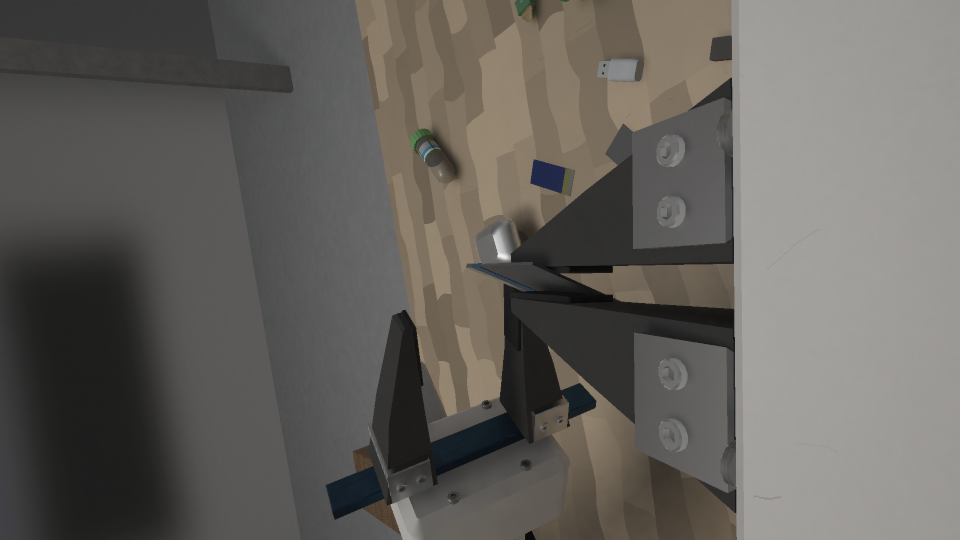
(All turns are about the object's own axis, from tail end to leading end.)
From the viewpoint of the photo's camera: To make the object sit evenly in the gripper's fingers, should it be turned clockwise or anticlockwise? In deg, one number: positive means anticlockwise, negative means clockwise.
21.8
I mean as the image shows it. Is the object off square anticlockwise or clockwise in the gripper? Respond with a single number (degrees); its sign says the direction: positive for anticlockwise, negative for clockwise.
-21.8
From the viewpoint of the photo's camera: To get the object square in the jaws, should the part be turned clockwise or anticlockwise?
Anticlockwise
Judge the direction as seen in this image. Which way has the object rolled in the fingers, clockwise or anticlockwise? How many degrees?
Clockwise, 21.8°
